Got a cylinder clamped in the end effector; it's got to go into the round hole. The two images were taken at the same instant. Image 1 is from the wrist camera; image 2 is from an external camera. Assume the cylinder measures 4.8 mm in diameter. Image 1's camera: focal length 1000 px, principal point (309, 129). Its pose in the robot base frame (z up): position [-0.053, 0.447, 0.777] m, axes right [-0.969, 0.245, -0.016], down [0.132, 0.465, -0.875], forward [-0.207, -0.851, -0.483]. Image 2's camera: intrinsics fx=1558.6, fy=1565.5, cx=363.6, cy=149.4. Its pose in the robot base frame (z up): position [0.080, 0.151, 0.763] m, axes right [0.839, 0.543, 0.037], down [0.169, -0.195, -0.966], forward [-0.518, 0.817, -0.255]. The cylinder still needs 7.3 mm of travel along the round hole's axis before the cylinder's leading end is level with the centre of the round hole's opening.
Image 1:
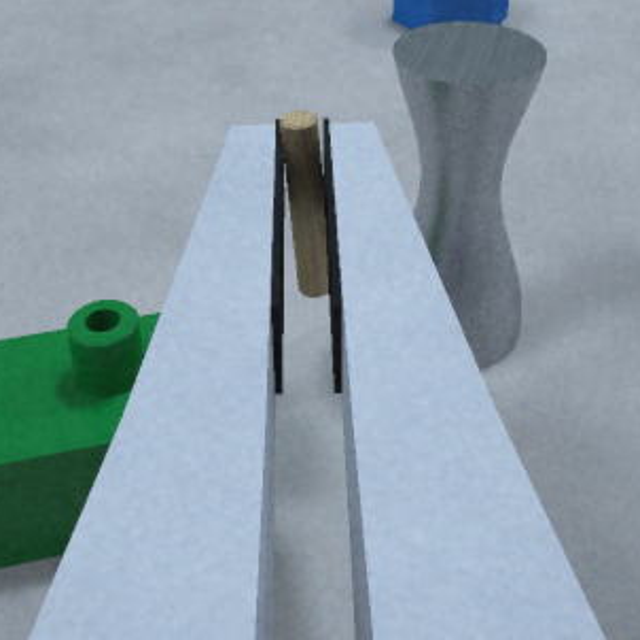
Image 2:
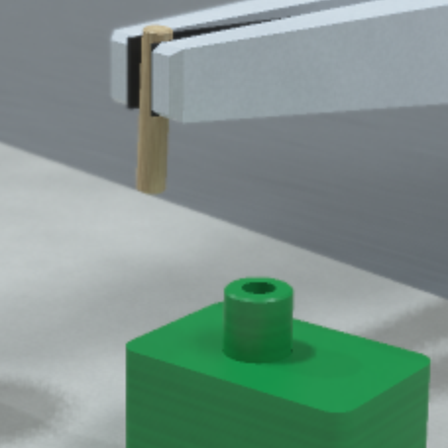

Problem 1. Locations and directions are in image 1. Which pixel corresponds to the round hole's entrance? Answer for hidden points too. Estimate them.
(102, 320)
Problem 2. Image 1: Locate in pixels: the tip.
(315, 288)
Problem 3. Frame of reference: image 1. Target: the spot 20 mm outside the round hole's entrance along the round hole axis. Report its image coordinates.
(85, 205)
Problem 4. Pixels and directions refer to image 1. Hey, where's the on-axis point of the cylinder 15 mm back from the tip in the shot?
(306, 198)
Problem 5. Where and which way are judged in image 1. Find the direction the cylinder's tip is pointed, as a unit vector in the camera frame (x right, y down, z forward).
[0.08, 0.87, 0.48]
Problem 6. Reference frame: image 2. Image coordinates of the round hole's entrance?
(258, 287)
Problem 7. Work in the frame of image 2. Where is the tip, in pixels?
(151, 190)
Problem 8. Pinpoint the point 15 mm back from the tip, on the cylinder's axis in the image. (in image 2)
(154, 101)
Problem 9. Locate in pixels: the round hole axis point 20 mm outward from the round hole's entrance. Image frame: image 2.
(261, 158)
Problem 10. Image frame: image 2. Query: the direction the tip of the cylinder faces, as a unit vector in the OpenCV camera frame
[-0.08, 0.95, 0.30]
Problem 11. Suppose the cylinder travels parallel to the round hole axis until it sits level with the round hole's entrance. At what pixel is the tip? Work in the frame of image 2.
(151, 232)
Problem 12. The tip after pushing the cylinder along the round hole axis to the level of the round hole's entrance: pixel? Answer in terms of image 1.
(316, 329)
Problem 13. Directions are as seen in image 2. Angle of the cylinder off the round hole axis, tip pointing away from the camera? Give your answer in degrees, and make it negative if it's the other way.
3
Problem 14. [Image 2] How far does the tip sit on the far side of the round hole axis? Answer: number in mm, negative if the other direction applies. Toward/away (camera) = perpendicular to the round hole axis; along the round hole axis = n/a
26.3
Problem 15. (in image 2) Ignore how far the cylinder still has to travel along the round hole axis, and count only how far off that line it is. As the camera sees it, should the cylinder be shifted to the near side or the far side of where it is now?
the near side
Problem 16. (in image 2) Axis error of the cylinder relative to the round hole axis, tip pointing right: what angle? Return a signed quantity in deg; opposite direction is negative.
-2
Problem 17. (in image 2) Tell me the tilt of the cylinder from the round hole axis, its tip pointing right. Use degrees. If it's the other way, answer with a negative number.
-2
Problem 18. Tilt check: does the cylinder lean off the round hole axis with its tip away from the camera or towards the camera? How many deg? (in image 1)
1° towards
